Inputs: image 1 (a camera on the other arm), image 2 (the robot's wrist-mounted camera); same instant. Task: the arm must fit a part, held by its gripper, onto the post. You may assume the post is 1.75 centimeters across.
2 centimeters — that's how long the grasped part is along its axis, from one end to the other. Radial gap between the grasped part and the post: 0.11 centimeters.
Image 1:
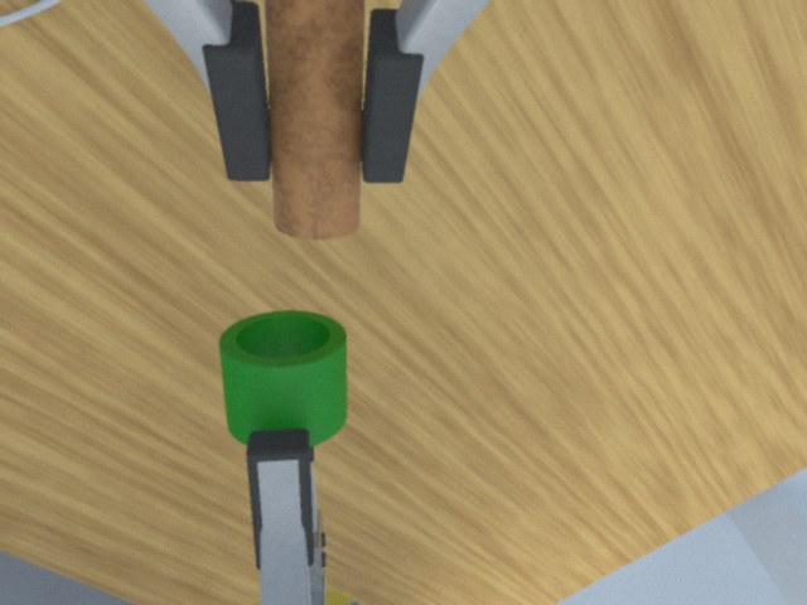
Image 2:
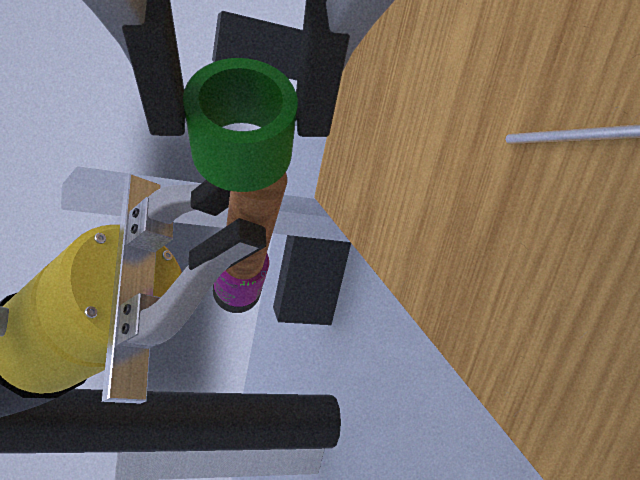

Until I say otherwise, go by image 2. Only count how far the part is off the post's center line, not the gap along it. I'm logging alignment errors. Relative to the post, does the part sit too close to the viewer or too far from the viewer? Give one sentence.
It sits too close to the viewer.

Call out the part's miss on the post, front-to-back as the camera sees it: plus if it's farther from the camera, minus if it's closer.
-8.5 mm

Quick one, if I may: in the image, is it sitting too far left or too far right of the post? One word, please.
left

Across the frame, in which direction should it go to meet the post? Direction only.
right

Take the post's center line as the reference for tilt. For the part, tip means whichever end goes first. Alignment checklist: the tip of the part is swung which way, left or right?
right
